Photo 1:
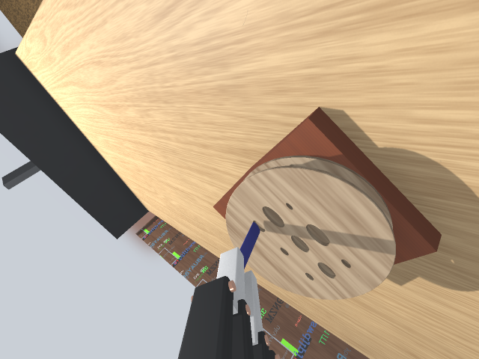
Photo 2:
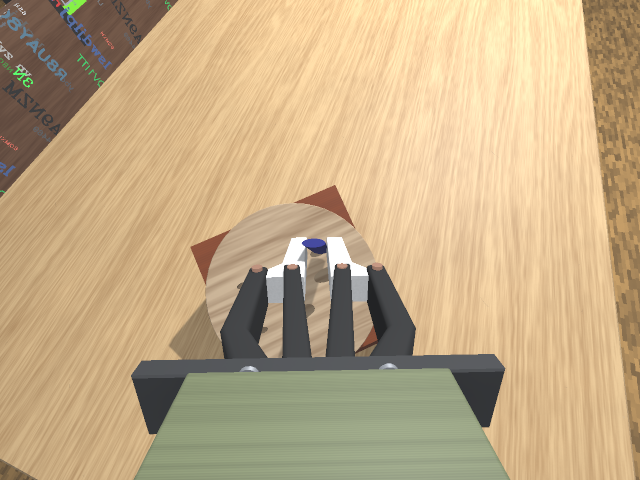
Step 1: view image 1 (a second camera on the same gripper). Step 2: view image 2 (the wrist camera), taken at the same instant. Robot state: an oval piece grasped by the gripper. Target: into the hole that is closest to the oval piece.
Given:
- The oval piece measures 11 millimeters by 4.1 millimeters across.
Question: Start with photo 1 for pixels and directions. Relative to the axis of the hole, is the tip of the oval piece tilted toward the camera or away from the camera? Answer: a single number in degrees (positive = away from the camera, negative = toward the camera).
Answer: -1.6
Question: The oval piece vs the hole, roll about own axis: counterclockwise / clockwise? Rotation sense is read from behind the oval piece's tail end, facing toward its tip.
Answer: Clockwise
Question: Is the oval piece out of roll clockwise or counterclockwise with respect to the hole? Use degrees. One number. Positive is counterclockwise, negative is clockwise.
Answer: -23.0
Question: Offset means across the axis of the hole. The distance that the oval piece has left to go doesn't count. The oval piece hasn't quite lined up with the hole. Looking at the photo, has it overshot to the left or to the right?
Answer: It has overshot to the left.
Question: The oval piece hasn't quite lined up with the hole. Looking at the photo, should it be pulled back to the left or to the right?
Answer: It should be pulled back to the right.
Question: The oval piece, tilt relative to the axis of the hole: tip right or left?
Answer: Left
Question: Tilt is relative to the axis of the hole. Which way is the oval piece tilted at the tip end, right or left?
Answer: Left
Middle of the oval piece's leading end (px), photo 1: (256,227)
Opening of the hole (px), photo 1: (259,226)
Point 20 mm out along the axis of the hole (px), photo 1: (249,243)
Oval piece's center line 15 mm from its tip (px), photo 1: (250,241)
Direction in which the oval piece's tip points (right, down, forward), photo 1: [0.37, -0.53, 0.77]
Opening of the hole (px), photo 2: (318,251)
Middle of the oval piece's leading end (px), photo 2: (320,251)
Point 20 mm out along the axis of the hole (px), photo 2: (319,249)
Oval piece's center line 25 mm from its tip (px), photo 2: (318,248)
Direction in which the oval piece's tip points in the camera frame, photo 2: [0.05, 0.07, 1.00]
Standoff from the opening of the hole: 3.3 mm
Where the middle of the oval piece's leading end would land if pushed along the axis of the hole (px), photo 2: (320,251)
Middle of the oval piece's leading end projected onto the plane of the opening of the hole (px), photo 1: (257,224)
